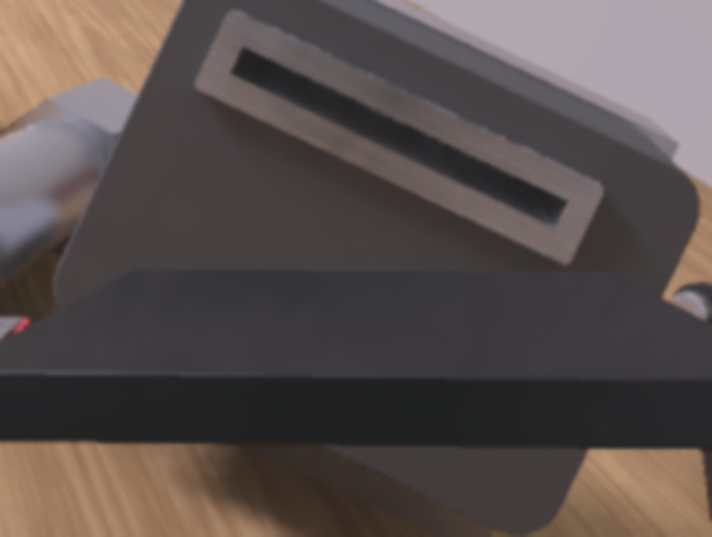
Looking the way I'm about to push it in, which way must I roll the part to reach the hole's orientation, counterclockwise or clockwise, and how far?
Clockwise, 25°.
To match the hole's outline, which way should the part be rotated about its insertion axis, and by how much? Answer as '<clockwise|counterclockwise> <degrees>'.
clockwise 25
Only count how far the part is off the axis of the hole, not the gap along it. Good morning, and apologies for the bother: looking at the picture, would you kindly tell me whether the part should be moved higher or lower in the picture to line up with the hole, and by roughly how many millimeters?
Higher, by 8.9 mm
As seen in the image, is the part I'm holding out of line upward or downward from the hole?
downward
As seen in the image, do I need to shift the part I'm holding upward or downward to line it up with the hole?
upward
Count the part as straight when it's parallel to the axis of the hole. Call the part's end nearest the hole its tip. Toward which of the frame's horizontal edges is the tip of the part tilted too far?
Toward the bottom edge
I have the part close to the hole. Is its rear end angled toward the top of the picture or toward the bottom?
Top
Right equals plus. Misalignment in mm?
-4.5 mm
